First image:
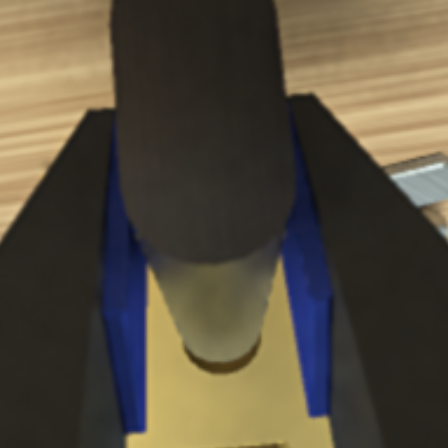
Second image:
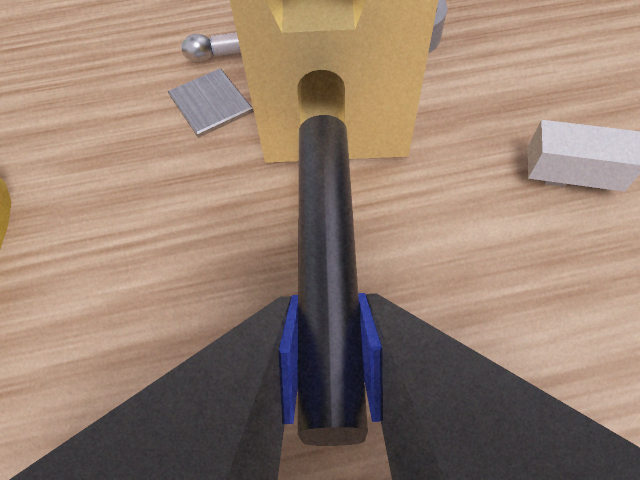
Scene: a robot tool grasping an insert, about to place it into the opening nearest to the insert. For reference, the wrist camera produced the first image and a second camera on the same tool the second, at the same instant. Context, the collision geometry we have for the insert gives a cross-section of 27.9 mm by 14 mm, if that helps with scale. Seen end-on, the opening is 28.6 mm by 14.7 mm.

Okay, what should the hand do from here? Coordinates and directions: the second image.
It's lined up and straight, so push it straight in.
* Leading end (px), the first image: (215, 277)
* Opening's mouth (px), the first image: (217, 296)
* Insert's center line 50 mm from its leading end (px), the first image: (209, 197)
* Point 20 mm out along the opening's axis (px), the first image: (216, 276)
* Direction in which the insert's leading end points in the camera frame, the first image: [-0.03, 0.21, 0.98]
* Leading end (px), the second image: (323, 149)
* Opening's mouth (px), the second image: (321, 106)
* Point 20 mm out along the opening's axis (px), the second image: (323, 154)
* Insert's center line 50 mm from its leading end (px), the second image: (328, 303)
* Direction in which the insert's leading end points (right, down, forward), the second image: [-0.02, -0.86, 0.51]
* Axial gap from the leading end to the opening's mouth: 17.8 mm
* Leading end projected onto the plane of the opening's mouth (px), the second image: (322, 107)
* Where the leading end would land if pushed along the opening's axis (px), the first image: (217, 295)
